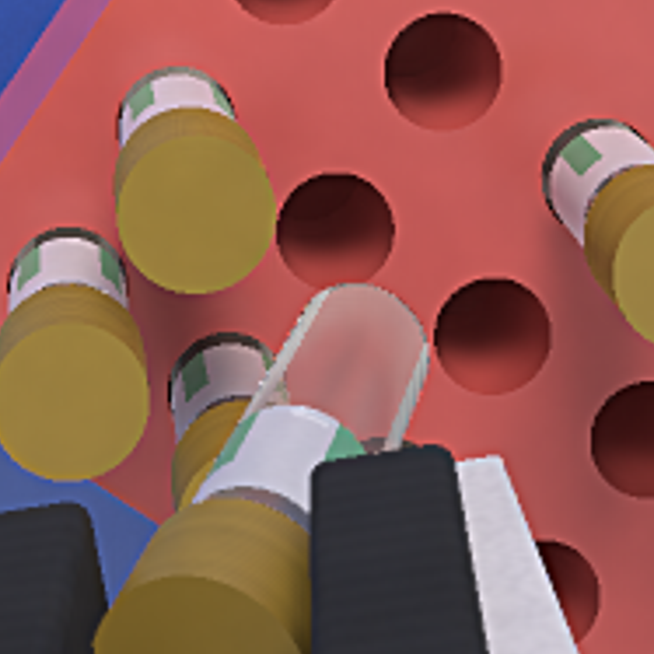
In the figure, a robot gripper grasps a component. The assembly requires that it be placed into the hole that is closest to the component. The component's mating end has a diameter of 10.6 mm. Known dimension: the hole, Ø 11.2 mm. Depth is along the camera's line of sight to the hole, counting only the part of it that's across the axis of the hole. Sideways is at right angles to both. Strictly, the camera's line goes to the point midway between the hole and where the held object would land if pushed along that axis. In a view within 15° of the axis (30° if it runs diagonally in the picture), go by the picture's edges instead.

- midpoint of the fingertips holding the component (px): (226, 628)
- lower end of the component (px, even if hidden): (363, 345)

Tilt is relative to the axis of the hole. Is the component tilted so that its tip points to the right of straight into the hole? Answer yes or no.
yes
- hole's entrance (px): (335, 231)

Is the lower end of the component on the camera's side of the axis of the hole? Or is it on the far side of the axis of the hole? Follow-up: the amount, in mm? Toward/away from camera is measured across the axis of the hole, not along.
camera's side, 1.9 mm
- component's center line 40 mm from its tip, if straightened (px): (469, 601)
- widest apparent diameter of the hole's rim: 120 px
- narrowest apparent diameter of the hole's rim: 117 px
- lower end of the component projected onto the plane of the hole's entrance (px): (311, 220)
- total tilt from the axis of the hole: 19 deg
